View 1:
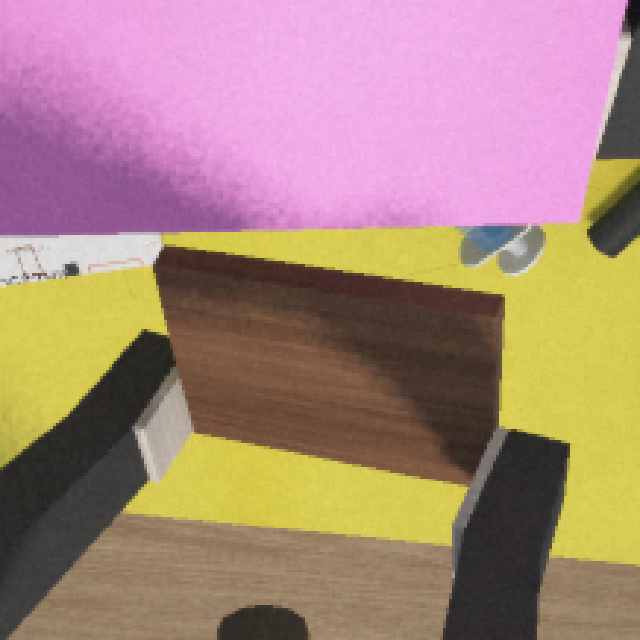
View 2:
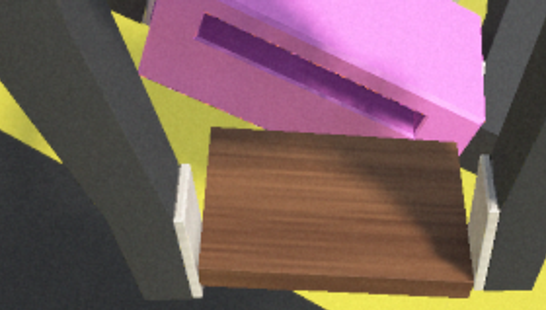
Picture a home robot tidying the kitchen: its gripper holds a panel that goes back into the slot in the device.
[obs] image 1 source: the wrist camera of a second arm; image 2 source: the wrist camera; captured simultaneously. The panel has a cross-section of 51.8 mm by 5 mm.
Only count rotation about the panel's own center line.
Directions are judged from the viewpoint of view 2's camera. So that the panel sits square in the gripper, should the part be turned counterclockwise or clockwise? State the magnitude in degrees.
counterclockwise, 6°
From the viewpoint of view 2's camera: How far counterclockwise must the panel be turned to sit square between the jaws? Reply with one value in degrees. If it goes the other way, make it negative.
6
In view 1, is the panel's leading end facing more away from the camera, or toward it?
toward
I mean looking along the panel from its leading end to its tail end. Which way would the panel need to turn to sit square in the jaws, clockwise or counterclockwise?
clockwise
